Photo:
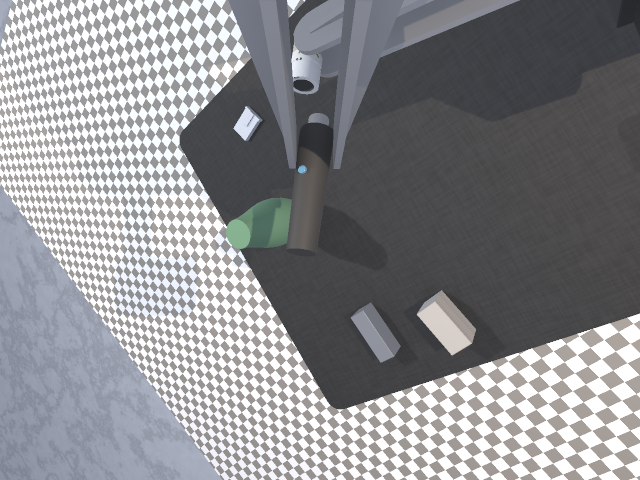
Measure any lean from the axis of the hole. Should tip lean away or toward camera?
toward
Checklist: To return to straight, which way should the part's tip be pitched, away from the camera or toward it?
The tip should be pitched 5° toward the camera.
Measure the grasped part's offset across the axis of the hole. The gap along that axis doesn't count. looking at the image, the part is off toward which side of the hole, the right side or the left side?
the right side
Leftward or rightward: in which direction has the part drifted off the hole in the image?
Rightward
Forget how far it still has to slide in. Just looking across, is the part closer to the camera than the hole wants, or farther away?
farther away
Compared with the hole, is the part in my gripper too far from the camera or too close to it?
It's too far from the camera.
